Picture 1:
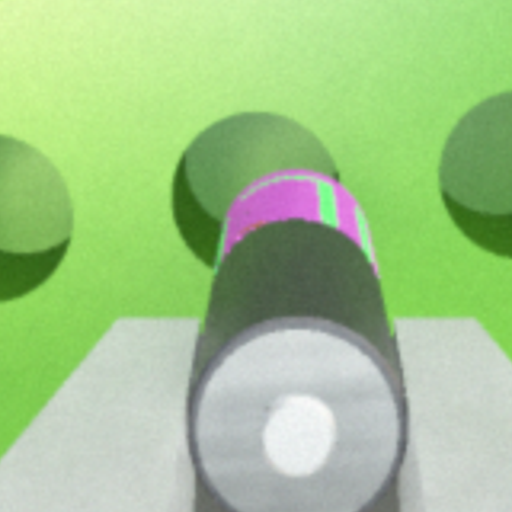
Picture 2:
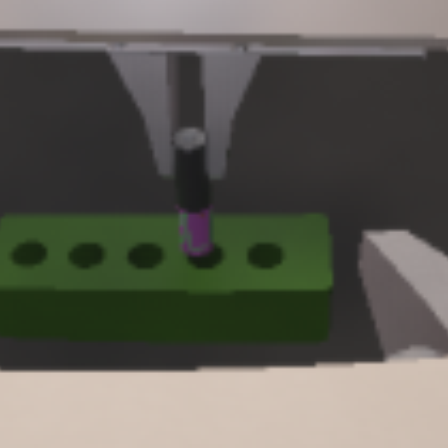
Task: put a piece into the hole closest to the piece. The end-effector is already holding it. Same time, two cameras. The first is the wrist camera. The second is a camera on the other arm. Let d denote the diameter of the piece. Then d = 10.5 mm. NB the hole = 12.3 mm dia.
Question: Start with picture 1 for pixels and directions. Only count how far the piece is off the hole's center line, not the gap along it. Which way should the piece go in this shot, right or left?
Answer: It should go left.
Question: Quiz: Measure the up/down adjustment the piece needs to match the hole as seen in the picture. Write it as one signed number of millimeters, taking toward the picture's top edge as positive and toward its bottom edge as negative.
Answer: +2.9 mm
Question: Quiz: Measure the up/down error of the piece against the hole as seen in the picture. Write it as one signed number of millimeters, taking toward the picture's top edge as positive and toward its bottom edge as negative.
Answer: -2.9 mm
